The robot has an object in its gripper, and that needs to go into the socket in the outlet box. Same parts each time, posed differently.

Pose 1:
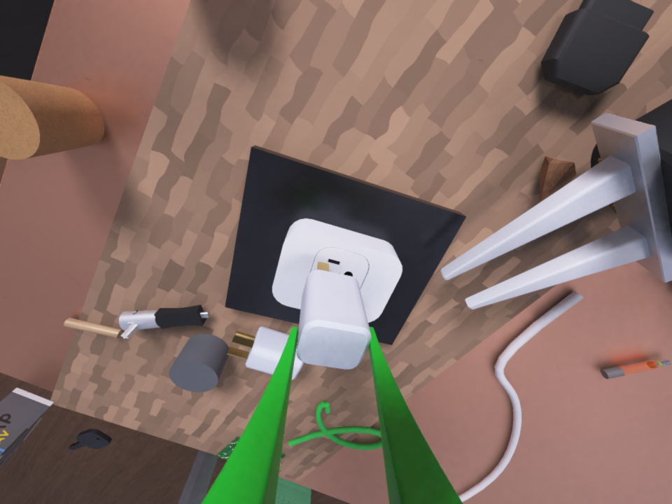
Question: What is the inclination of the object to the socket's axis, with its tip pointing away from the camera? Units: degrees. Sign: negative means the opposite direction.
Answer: 1
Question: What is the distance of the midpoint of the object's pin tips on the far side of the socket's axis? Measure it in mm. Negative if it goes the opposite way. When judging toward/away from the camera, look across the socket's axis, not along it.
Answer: -2
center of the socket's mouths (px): (338, 272)
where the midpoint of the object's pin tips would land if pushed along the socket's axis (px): (328, 270)

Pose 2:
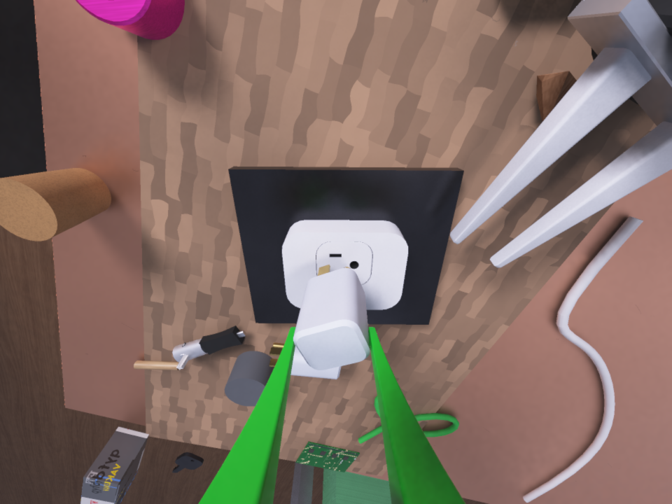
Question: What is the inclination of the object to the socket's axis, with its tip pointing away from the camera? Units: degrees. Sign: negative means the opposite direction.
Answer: 0
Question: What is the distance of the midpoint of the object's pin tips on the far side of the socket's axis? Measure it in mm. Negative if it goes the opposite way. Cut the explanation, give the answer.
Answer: 2
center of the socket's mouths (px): (344, 264)
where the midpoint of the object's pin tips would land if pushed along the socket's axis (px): (337, 268)

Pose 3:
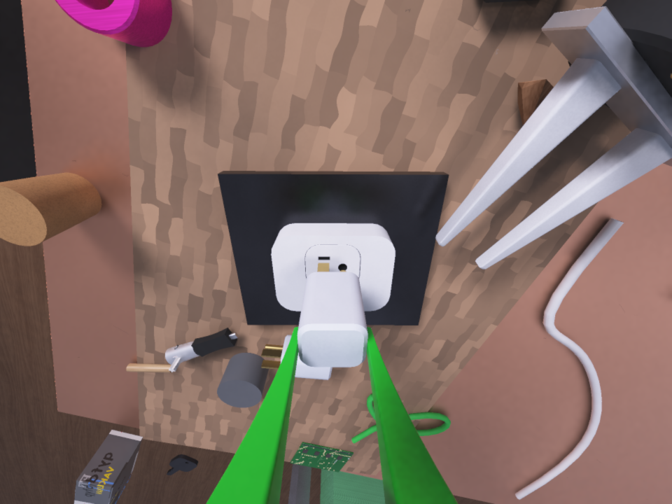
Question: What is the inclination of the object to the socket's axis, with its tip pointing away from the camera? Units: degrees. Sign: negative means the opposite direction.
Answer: 0
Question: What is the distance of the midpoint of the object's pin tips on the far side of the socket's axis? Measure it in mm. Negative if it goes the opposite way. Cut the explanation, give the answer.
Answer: 0
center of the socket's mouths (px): (332, 267)
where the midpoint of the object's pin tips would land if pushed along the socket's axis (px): (332, 267)
